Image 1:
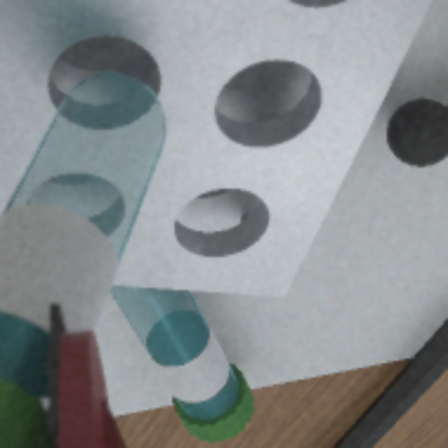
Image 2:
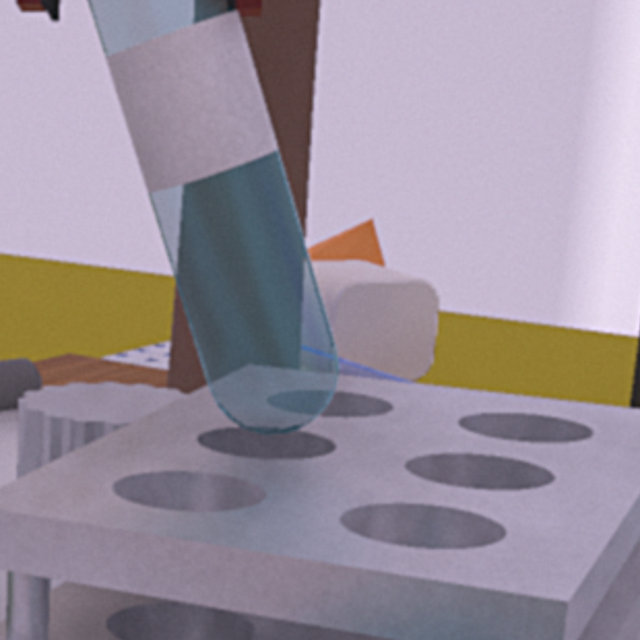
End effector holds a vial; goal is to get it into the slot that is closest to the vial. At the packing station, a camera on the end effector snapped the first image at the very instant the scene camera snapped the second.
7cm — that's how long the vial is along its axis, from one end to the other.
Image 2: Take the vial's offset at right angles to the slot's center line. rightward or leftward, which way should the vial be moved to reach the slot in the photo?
leftward

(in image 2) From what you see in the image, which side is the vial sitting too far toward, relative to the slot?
The right

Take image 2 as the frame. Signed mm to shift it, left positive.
3.0 mm

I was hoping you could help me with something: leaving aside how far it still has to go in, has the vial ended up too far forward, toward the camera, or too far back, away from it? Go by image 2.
forward

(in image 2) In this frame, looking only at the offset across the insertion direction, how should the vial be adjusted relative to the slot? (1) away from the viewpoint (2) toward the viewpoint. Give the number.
1

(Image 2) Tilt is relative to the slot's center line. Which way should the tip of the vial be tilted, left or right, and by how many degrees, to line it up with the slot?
Left, 21 degrees

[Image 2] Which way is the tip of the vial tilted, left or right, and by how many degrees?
Right, 21 degrees

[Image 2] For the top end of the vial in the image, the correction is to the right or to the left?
right
